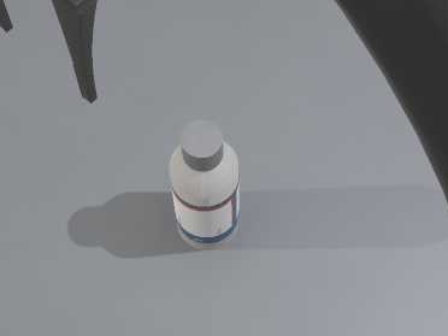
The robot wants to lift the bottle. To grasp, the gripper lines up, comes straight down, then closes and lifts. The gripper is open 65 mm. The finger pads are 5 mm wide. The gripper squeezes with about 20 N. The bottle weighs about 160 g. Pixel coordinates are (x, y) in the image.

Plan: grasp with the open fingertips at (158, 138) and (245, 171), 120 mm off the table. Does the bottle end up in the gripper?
Yes
